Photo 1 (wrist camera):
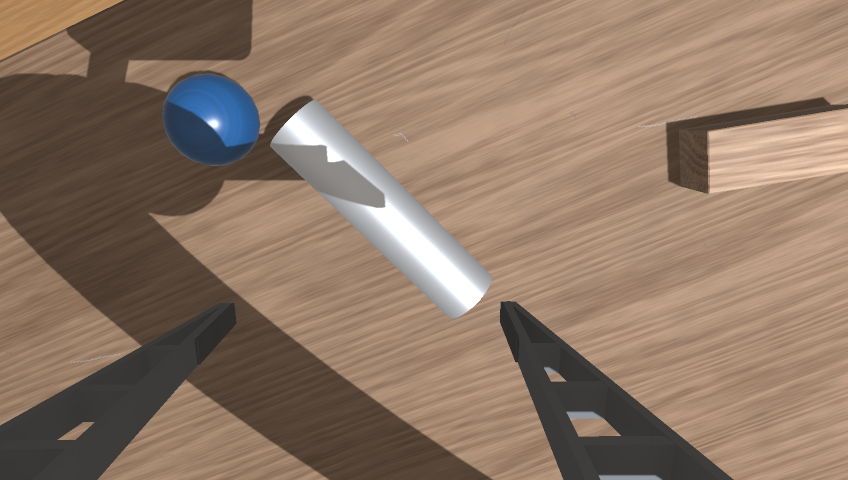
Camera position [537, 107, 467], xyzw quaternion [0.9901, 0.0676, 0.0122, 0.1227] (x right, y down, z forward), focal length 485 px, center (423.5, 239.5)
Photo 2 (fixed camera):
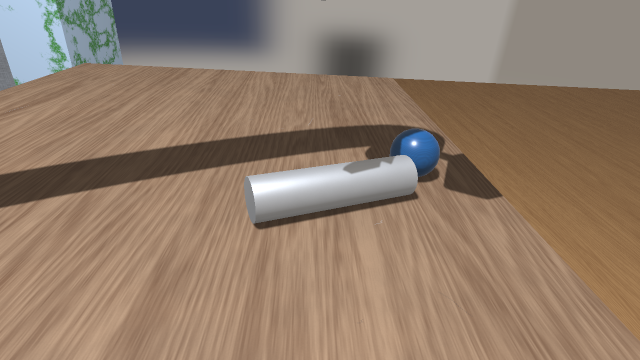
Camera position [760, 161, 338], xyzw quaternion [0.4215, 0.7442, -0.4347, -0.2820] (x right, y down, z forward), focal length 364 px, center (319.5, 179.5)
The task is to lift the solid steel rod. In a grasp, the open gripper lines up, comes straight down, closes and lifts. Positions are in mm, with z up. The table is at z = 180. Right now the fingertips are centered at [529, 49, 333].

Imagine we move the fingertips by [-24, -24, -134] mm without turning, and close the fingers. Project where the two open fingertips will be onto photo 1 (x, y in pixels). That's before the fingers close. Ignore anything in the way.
[278, 254] and [415, 254]

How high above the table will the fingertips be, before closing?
20 mm

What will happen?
A finger hits the solid steel rod on the way in.
